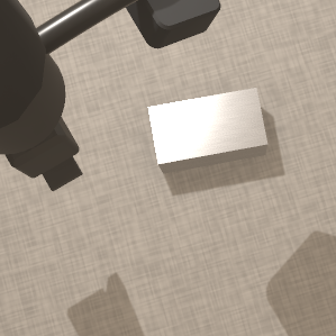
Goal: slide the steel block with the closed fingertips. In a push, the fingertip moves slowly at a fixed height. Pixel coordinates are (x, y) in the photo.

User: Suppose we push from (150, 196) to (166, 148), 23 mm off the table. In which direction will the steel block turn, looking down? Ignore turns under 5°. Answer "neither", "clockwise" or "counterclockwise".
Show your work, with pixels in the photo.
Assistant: In the photo, it goes mostly up.
The center of mass is at (208, 131).
The push's line passes left of the center of mass.
Pushing up, left of the center of mass, turns it clockwise.
Answer: clockwise
